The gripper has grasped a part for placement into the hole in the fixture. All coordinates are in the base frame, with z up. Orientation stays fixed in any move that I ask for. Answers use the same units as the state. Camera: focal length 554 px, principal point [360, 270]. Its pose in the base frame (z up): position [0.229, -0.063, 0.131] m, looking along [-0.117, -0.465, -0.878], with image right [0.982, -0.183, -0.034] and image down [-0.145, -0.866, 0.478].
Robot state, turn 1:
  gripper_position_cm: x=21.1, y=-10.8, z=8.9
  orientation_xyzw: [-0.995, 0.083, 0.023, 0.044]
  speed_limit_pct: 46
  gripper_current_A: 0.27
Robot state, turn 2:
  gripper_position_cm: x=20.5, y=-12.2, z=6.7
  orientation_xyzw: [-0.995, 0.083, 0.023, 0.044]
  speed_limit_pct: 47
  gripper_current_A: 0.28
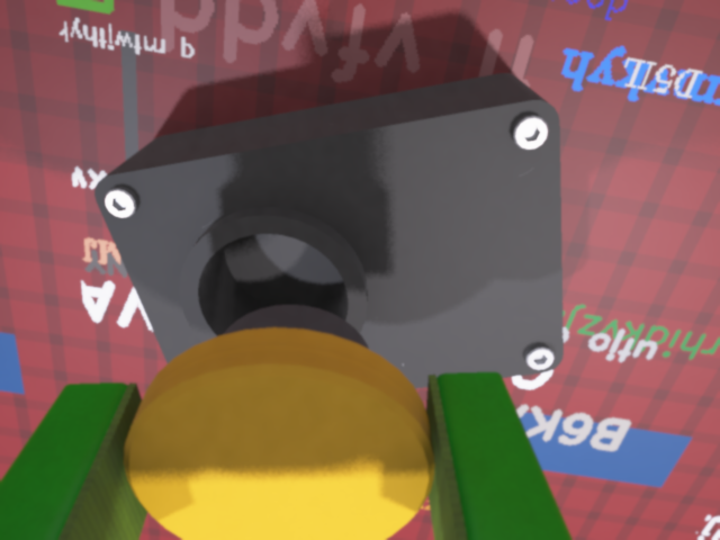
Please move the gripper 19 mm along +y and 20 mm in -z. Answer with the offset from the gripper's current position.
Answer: x=0.0, y=1.9, z=-2.0

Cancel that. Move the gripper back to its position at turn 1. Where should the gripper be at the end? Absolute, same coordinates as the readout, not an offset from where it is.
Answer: x=21.1, y=-10.8, z=8.9

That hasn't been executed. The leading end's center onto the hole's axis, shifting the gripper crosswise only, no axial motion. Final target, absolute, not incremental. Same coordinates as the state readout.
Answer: x=19.8, y=-12.1, z=6.7
